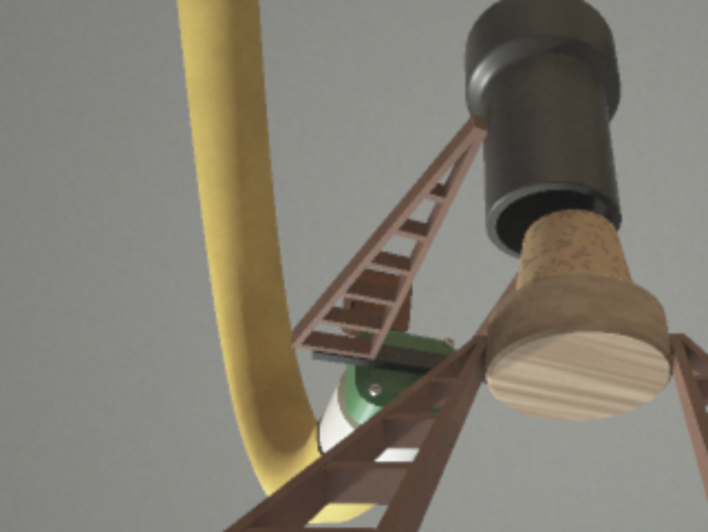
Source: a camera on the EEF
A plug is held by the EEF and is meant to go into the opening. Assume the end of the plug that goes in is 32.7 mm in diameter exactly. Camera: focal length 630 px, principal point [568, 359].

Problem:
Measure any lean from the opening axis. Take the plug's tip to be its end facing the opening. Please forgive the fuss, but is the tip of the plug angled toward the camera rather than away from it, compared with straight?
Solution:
No
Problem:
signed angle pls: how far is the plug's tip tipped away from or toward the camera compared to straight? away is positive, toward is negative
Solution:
+8°
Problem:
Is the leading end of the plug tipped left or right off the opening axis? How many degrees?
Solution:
right, 1°
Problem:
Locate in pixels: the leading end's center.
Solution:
[571, 244]
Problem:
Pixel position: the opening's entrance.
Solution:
[554, 227]
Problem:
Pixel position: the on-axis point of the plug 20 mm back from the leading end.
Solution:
[575, 301]
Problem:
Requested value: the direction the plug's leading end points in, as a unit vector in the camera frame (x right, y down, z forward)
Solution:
[-0.05, -0.85, 0.52]
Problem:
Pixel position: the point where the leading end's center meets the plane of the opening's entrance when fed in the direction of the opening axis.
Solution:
[569, 228]
